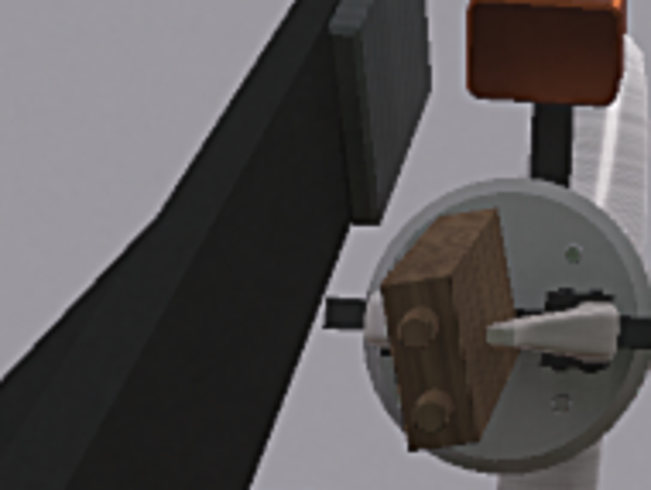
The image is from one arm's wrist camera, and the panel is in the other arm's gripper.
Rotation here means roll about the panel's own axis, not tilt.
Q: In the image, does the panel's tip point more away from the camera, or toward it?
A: Toward
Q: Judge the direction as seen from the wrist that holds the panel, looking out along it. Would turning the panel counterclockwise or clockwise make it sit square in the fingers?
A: Counterclockwise
